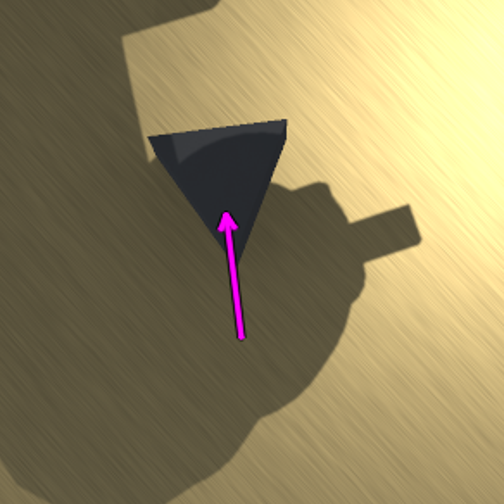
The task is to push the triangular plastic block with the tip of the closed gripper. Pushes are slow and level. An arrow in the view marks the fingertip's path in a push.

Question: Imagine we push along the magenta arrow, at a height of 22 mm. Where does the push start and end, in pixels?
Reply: From (241, 337) to (226, 214)

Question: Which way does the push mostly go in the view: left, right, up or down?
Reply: up

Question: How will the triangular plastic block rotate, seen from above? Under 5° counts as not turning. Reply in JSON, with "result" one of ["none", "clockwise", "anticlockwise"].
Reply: {"result": "none"}
